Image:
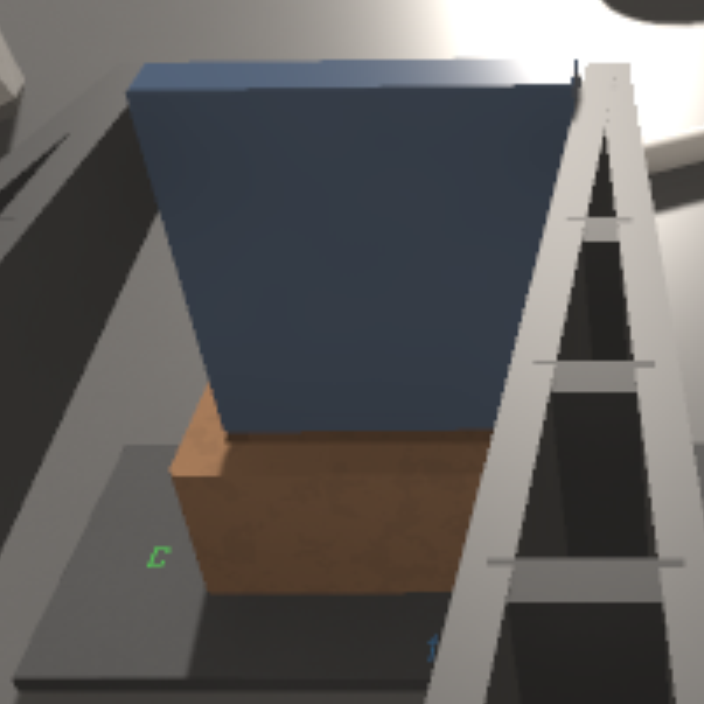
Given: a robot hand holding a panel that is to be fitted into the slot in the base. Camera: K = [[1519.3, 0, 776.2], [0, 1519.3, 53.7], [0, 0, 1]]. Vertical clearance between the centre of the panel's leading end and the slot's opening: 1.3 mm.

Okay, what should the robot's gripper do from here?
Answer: It's lined up and straight, so slide it straight in.
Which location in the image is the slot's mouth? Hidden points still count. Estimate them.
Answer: [423, 422]
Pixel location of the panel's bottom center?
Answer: [420, 414]
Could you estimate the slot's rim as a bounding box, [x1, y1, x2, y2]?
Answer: [223, 401, 619, 443]
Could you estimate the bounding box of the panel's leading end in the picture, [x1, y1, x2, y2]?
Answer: [224, 395, 612, 434]
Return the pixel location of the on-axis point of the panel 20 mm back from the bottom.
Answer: [390, 256]
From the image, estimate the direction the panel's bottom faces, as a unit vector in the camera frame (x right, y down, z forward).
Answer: [0.02, 0.85, 0.53]
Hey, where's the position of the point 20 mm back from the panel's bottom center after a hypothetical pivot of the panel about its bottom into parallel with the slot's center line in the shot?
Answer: [392, 256]
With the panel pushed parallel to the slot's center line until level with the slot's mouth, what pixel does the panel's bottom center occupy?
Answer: [422, 423]
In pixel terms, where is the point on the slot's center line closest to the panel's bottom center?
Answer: [422, 412]
